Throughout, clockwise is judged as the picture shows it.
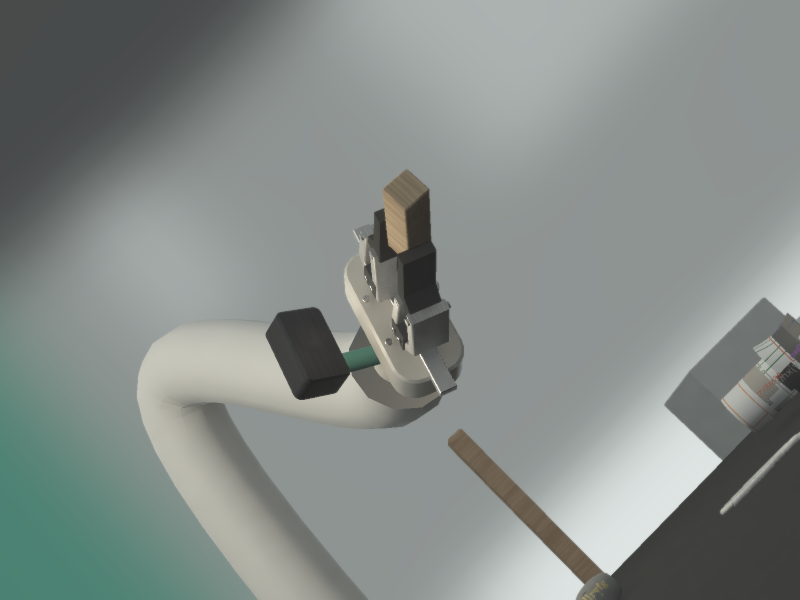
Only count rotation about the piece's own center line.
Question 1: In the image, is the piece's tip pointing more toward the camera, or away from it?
toward
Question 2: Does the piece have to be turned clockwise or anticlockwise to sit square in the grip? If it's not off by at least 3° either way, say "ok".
clockwise
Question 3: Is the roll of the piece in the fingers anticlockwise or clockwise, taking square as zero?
anticlockwise
